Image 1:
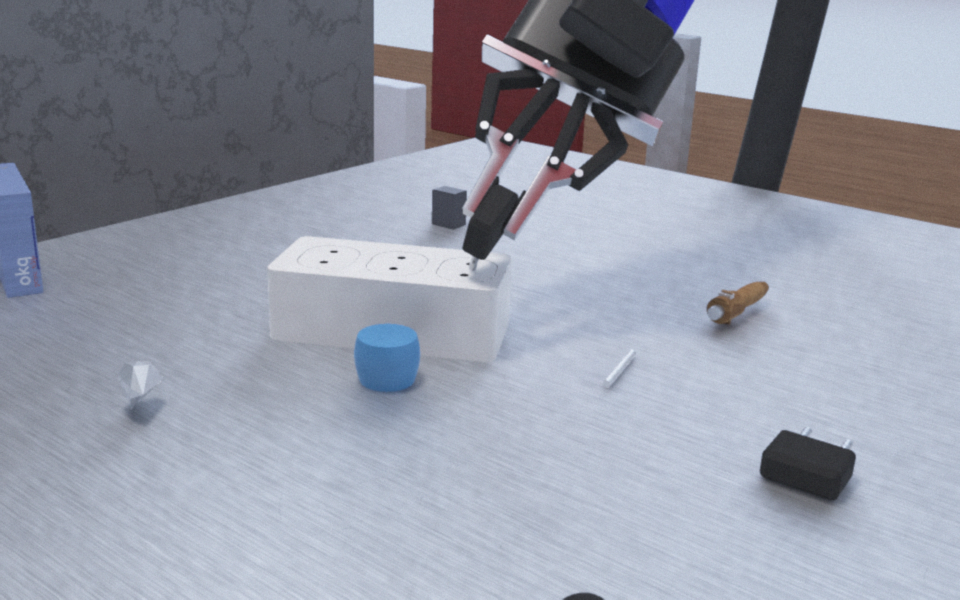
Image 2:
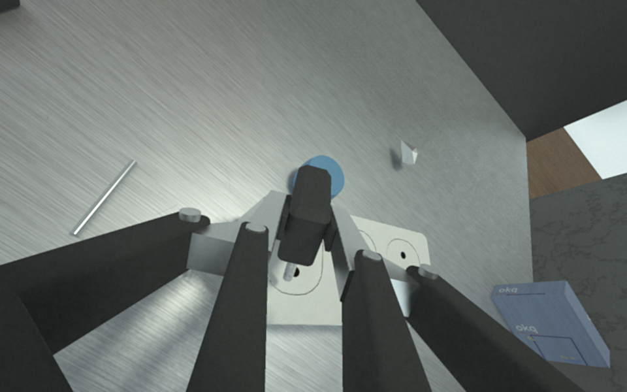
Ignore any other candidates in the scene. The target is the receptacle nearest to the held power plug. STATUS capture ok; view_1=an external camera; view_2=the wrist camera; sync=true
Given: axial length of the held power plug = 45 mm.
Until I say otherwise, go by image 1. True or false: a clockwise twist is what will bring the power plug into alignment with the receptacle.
False
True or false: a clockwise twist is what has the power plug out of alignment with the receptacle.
True
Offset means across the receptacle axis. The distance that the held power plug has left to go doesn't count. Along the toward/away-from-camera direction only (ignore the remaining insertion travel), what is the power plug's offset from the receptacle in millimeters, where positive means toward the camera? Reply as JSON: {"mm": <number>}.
{"mm": -5}
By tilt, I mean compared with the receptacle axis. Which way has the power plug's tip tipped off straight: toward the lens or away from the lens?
Away from the lens, by 32°.
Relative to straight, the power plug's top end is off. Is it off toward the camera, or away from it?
toward
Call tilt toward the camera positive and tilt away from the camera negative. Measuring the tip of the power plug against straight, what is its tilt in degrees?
-32°
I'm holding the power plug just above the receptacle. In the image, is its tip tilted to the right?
No
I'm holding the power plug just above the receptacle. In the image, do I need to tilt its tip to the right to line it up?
Yes
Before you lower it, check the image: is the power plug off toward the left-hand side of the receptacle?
No
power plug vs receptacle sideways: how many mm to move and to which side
7 mm, left
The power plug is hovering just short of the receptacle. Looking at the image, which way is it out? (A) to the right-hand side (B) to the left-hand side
A
